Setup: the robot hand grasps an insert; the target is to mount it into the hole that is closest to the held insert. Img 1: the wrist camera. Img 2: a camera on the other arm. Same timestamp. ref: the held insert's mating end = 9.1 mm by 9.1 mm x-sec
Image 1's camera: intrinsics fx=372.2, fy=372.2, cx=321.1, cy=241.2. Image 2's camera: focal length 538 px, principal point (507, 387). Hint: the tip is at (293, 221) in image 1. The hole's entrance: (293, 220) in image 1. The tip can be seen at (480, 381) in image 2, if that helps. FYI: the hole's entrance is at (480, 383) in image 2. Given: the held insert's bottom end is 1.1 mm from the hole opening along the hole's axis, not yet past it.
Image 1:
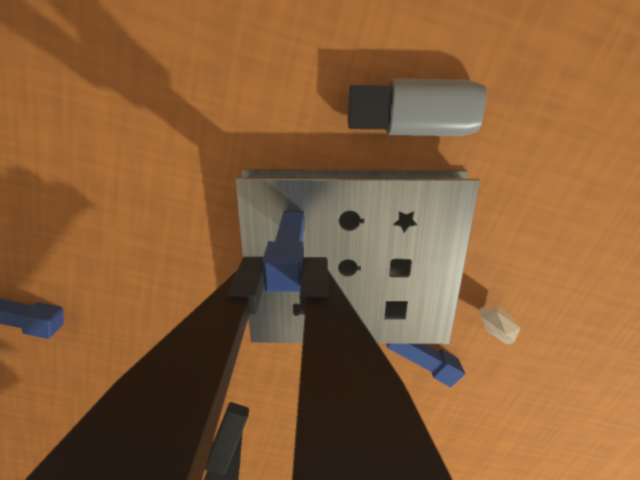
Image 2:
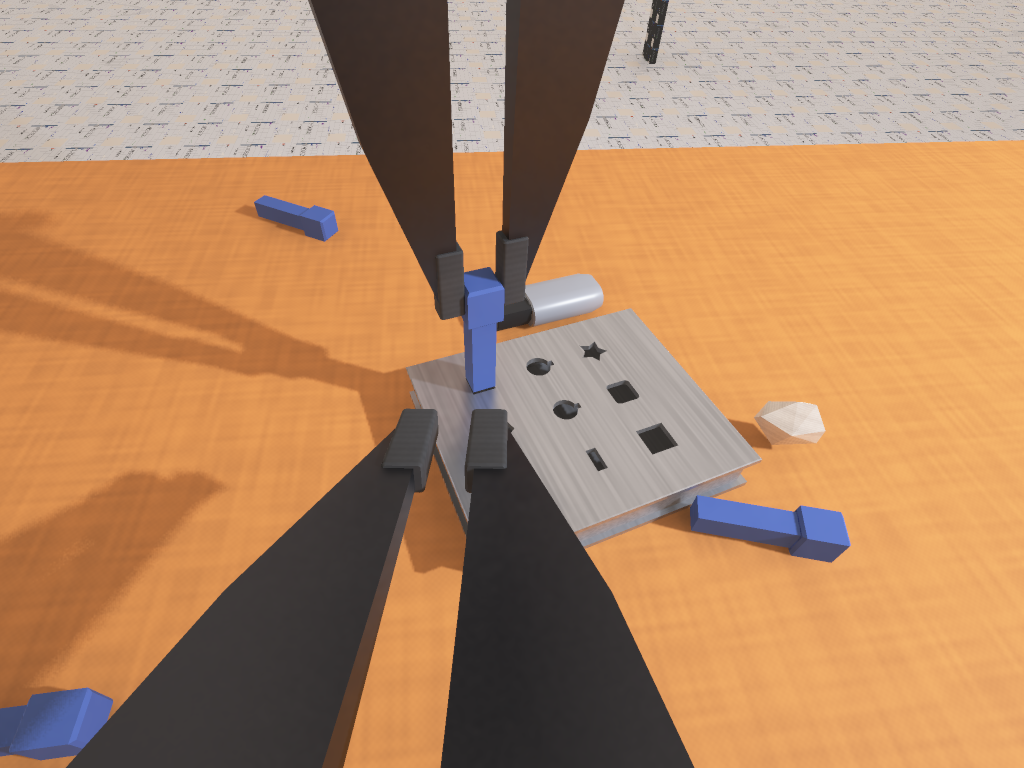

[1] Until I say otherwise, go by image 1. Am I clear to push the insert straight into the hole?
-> Yes. It's lined up and straight, so guide it straight in.
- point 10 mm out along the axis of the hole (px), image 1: (292, 229)
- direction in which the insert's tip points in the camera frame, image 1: [0.01, -0.43, 0.90]
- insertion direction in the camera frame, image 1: [0.00, -0.42, 0.91]
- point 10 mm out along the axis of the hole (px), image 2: (480, 365)
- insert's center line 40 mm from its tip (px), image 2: (479, 301)
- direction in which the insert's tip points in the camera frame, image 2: [-0.03, 0.66, 0.75]
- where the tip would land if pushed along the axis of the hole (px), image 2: (480, 382)
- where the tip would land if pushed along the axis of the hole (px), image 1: (293, 220)
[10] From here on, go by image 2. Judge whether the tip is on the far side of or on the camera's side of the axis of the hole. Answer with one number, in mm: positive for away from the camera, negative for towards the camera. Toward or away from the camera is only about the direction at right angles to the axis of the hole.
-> 0.1
